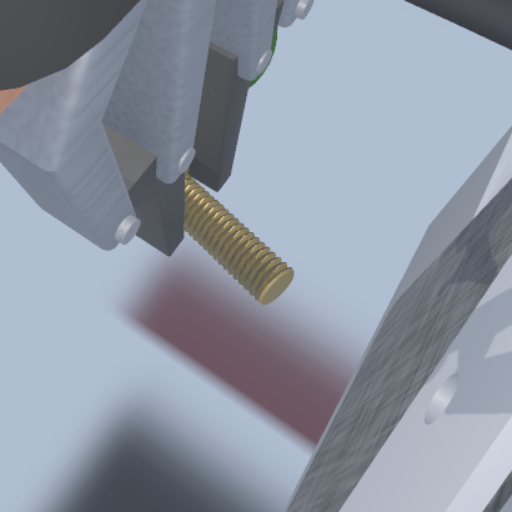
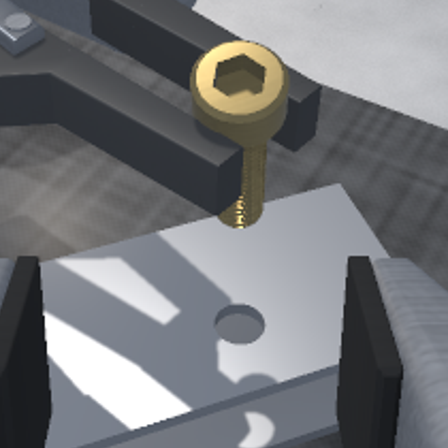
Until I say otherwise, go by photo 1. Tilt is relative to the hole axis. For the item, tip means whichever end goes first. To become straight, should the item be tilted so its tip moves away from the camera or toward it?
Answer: It should be tilted so its tip moves away from the camera.

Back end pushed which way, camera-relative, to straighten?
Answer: Toward the camera.

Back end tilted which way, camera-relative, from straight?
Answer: Away from the camera.

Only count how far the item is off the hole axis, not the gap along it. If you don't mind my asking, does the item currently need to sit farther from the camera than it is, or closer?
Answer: farther

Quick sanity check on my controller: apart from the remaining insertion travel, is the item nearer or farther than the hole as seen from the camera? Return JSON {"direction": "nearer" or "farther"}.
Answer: {"direction": "nearer"}

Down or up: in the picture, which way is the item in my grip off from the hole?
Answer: up

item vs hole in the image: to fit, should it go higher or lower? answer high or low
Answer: low

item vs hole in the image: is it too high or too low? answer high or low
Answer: high

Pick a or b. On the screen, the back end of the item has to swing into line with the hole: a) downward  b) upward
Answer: a
